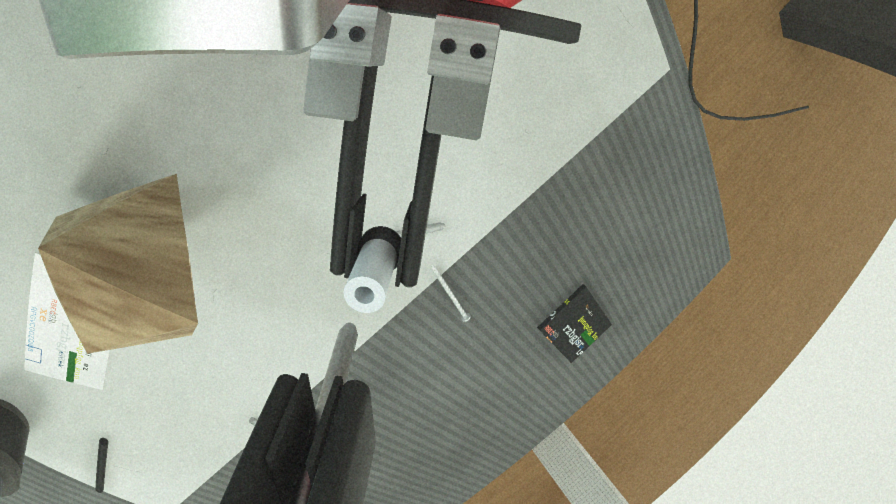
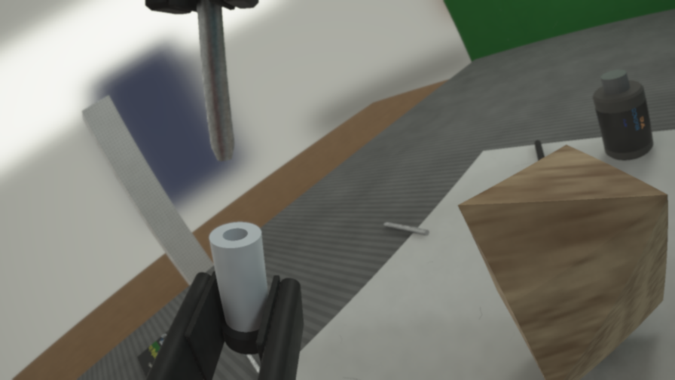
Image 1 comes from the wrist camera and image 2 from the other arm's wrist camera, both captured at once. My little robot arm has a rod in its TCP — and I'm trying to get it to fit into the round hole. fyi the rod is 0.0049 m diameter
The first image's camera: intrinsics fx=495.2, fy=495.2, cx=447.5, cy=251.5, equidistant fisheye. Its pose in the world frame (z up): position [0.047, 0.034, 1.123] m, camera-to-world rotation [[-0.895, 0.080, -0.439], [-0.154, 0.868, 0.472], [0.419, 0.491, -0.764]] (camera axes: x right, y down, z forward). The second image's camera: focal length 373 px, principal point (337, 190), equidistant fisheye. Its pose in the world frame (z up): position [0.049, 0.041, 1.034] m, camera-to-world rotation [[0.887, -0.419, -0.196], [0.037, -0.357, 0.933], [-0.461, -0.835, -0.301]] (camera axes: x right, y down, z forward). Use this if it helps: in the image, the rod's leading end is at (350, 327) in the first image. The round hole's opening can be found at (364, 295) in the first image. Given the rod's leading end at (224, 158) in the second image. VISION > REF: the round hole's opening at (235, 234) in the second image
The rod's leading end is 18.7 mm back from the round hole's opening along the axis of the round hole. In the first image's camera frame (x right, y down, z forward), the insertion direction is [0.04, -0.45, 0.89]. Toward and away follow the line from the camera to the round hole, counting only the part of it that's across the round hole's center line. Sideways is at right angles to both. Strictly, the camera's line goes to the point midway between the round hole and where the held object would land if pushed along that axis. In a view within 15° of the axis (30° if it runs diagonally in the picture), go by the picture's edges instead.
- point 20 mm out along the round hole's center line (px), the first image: (349, 336)
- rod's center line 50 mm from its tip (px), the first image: (307, 488)
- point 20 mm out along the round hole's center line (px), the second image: (225, 150)
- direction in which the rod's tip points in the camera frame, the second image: [0.04, 0.92, 0.38]
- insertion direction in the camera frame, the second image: [0.00, 0.92, 0.38]
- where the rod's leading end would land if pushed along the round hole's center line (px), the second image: (234, 238)
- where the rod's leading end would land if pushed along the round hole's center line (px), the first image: (363, 289)

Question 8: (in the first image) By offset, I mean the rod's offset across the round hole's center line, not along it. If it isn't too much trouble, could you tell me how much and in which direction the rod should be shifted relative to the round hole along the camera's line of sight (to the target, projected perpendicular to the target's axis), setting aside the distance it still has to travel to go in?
1.7 mm away from the camera

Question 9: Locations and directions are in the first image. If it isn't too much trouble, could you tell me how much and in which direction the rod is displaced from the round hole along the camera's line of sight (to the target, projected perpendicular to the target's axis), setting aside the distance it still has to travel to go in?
1.7 mm toward the camera

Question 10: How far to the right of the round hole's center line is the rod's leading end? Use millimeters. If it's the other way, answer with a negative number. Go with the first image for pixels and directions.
-0.7

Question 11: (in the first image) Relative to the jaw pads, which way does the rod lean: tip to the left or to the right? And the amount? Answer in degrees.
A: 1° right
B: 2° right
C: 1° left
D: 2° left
D

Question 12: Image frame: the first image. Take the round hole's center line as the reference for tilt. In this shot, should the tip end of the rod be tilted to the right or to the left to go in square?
It should be tilted to the right.

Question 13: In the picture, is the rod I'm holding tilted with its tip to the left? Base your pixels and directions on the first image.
Yes
